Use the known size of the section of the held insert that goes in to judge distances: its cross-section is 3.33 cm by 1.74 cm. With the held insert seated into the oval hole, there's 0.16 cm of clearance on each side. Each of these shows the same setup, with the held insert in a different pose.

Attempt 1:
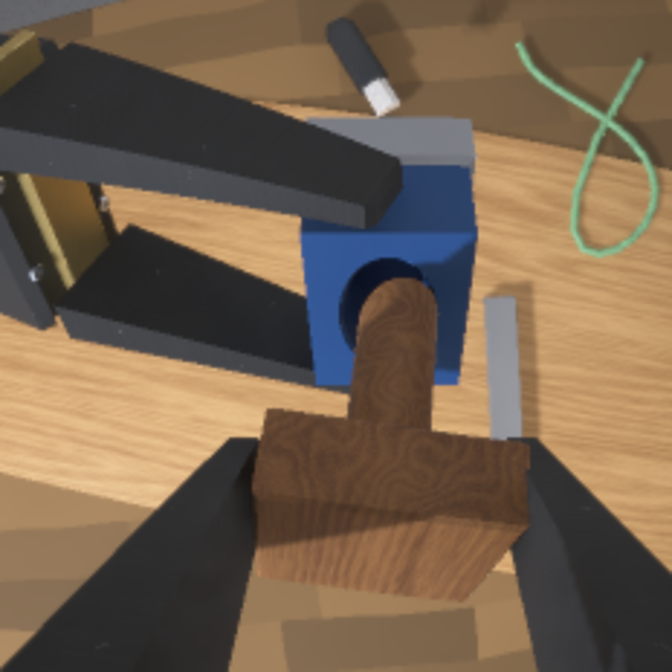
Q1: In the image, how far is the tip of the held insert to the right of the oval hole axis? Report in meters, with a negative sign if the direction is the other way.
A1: 0.0021
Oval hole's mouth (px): [388, 317]

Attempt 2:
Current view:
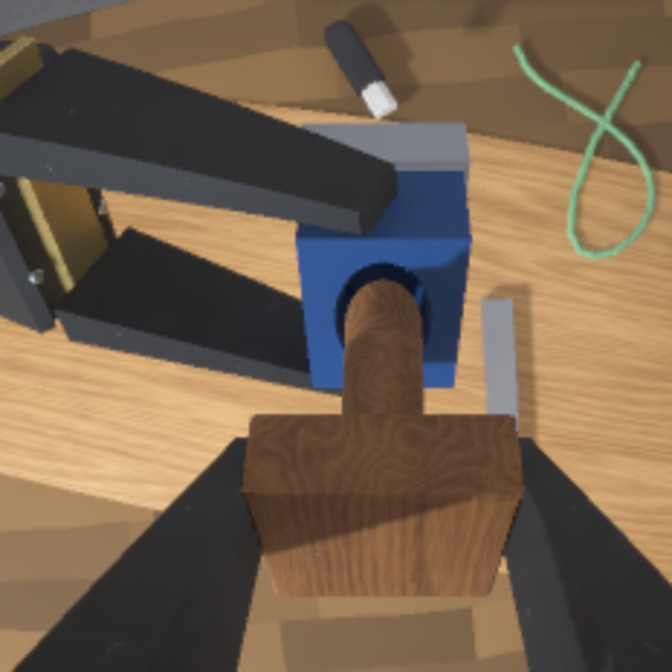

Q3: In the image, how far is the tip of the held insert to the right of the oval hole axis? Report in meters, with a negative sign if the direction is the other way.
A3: 0.0000
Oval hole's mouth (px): [383, 321]

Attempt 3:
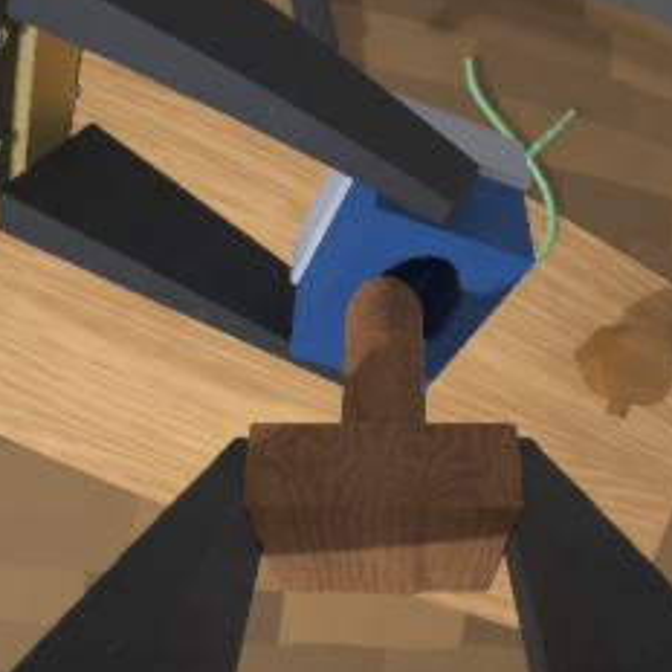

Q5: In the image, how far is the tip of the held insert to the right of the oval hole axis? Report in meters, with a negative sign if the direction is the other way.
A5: -0.0045
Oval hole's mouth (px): [404, 311]

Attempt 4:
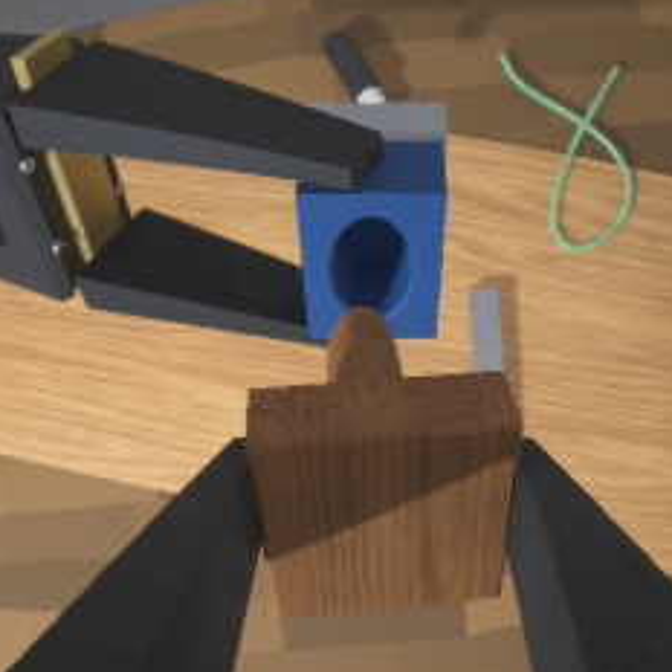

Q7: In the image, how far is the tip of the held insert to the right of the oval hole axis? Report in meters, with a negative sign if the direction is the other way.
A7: -0.0020
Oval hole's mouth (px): [372, 272]

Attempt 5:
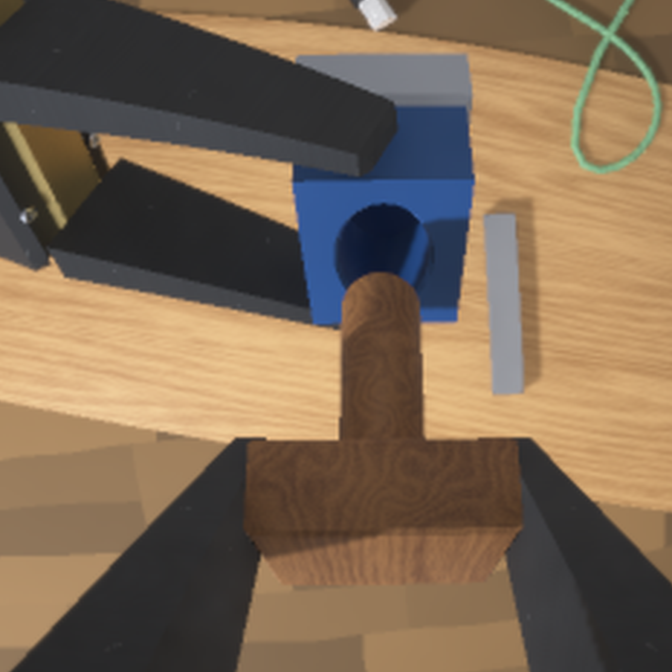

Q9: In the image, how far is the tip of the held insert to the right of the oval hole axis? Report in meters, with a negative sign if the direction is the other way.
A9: -0.0009
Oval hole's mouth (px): [384, 260]

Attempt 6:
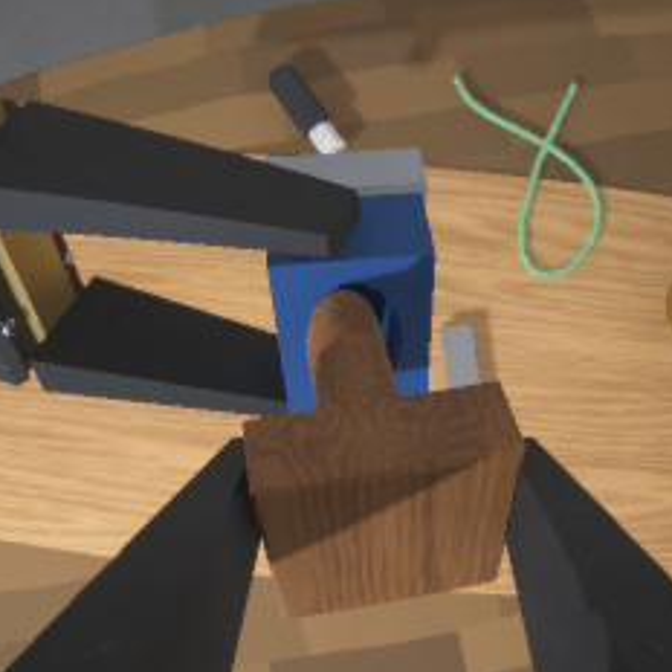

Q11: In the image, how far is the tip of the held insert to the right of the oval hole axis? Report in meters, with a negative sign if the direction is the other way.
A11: -0.0028
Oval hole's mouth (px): [355, 342]

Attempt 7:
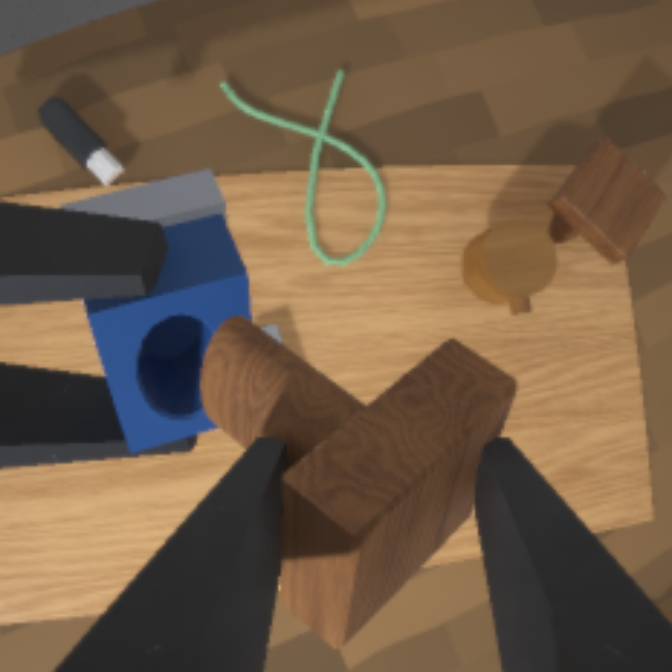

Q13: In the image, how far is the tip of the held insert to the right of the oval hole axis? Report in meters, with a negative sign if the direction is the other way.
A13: 0.0103
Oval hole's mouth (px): [182, 371]

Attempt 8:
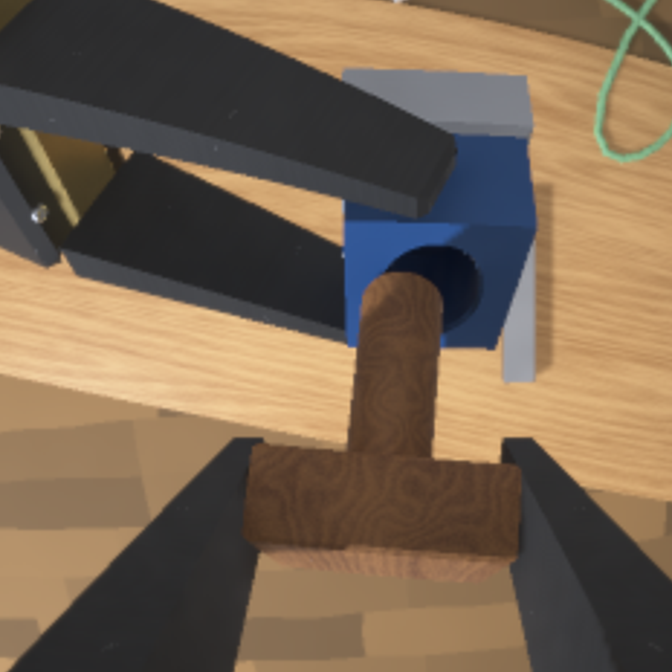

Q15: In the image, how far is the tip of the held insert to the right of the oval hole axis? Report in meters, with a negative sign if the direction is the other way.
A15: -0.0061
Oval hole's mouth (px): [430, 294]
